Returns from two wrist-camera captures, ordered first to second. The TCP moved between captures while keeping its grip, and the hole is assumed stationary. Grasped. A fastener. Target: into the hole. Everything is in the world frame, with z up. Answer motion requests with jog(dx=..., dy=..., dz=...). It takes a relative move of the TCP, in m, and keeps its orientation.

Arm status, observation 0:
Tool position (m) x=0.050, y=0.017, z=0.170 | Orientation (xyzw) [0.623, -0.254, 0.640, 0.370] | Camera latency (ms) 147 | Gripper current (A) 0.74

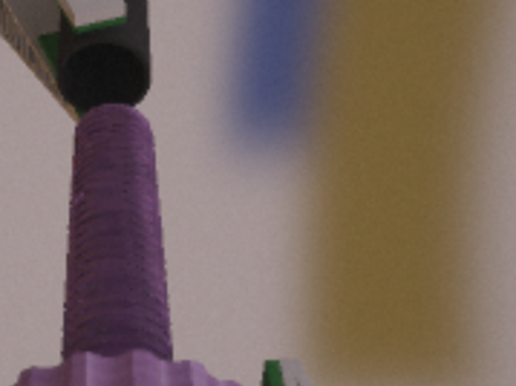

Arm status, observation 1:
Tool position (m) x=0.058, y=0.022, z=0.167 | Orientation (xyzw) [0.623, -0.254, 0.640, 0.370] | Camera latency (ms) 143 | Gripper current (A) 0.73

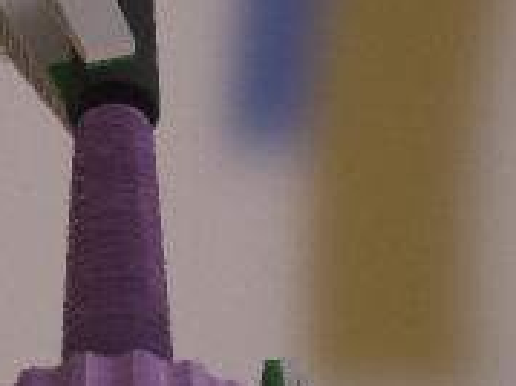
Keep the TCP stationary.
jog(dx=0.000, dy=0.000, dz=0.000)
